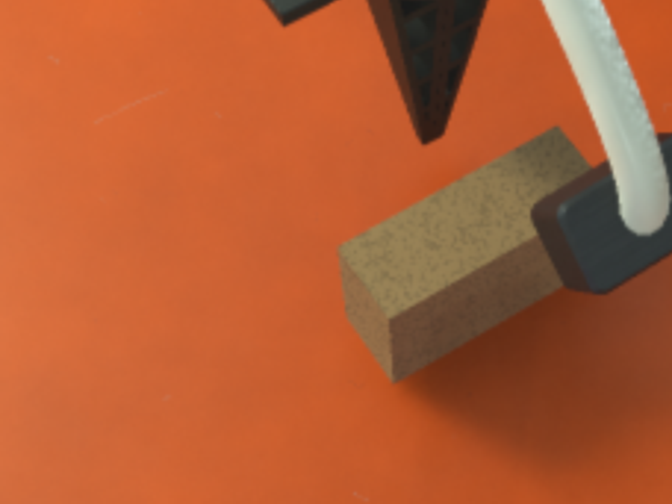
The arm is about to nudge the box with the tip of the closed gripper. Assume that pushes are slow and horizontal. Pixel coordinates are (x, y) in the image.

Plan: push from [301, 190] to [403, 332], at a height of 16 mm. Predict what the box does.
It slides, and turns counterclockwise by about 30° (seen from above).
